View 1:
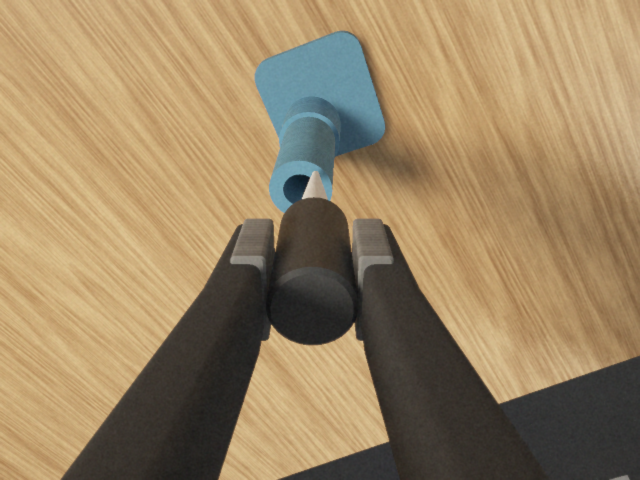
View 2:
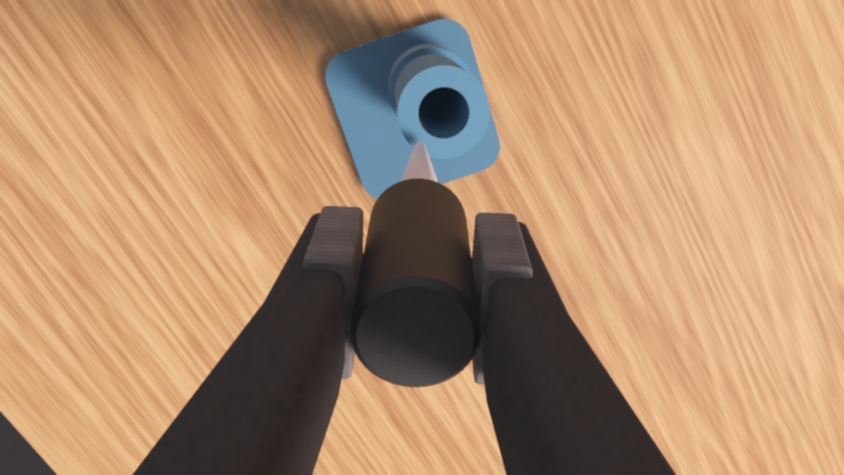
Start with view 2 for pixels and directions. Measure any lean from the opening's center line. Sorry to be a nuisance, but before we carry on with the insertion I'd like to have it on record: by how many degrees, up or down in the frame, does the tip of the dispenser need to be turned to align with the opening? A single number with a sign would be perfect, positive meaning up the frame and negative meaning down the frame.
-7°
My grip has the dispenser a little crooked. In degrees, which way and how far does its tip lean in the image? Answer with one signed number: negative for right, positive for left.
-3°
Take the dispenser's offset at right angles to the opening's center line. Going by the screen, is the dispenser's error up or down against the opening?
The error is down on the screen.
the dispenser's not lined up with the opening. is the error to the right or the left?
to the left
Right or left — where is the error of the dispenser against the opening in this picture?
Left
